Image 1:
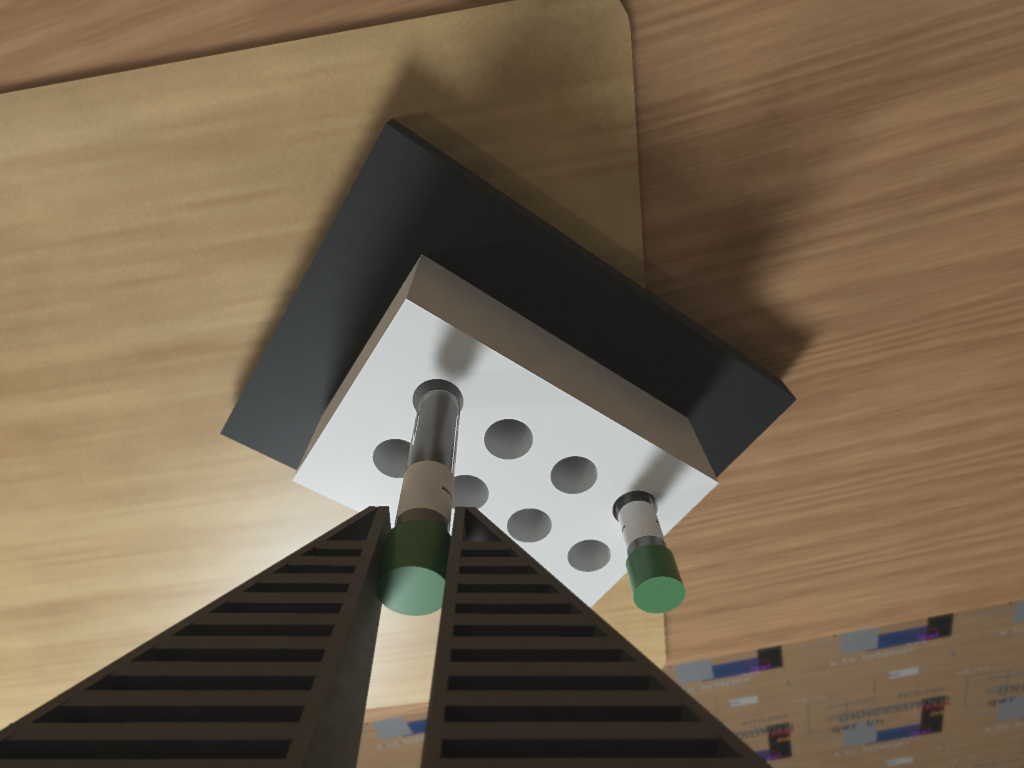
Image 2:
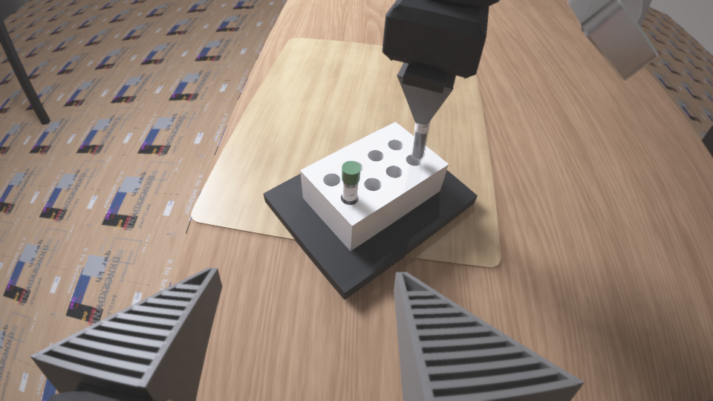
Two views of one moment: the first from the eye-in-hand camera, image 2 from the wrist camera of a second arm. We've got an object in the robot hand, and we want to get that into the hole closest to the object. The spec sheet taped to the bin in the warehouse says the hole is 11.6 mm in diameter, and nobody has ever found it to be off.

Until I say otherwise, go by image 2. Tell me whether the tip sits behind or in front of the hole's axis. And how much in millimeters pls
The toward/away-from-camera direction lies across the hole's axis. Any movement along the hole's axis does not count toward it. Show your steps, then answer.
Image 2: tip at (417, 156), hole at (413, 160)
Image 1: tip at (439, 405), hole at (438, 401)
Let g be the gap along the axis, d the offset away from image 2's camera, and s the offset to the right in image 2
s ≈ 2.0 mm
In image 2 it looks 3.2 mm out along the axis: 0.72 g + 0.69 d = 3.2
In image 1 it looks 0.5 mm across the axis (right is positive): -0.97 d - 0.24 s = 0.5
Solving: g = 5.4 mm, d = -1.0 mm
So: in front, 1.0 mm

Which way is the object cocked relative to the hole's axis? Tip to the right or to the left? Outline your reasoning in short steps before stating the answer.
Tip at (417, 156)
20 mm back along its center line: (421, 134)
If it were straight, that would be at (422, 134)
The difference has a component of 1.5 px to the left
At about 1.52 px/mm, that's 1.5 / 1.52 = 1.0 mm
Its back end leans asin(1.0 / 20) = 3° that way, so its tip points to the right
So: right
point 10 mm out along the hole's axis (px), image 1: (434, 425)
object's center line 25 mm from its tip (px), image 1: (428, 481)
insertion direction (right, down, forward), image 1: [-0.02, -0.49, 0.87]
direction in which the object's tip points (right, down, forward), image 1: [-0.02, -0.53, 0.85]
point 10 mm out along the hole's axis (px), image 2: (416, 149)
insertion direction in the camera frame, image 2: [-0.05, 0.62, 0.78]
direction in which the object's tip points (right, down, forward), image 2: [0.00, 0.63, 0.77]
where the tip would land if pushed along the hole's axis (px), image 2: (416, 161)
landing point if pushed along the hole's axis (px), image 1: (441, 393)
